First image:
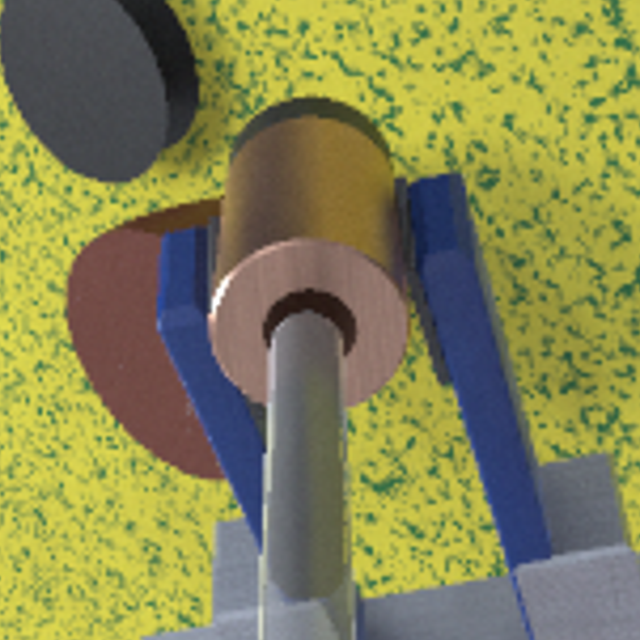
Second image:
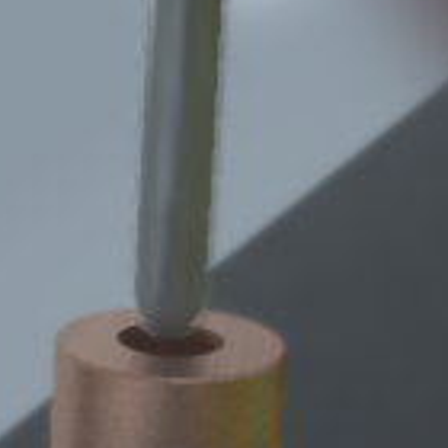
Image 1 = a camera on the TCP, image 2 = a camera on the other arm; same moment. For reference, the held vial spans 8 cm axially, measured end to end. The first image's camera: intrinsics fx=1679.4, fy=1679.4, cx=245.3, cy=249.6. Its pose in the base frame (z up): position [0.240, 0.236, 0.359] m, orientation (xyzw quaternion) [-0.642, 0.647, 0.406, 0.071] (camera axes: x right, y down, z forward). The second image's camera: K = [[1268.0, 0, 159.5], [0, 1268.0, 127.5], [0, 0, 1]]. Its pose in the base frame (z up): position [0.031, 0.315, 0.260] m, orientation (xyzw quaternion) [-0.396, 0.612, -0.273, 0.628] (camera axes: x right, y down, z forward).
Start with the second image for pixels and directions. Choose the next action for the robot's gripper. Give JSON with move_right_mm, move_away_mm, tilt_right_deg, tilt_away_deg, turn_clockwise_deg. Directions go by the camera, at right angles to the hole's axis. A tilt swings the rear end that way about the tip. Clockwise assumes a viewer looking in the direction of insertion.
{"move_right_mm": 0.3, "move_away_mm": 0.0, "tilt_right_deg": 0, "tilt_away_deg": -1, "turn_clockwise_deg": 0}
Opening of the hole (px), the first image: (309, 330)
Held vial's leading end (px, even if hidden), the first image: (307, 331)
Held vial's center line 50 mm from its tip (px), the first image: (307, 610)
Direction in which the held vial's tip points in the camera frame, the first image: [0.03, -0.43, 0.90]
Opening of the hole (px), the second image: (170, 339)
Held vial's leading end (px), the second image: (167, 337)
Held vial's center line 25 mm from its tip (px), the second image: (180, 81)
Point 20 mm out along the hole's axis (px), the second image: (180, 136)
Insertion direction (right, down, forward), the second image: [-0.04, 0.99, 0.15]
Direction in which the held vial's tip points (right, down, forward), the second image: [-0.05, 0.99, 0.14]
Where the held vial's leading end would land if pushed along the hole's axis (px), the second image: (167, 338)
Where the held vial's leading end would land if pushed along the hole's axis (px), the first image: (307, 331)

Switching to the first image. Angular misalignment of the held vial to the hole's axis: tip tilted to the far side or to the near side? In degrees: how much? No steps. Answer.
Far side, 1°

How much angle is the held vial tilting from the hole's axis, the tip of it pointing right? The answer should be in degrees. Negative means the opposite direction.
0
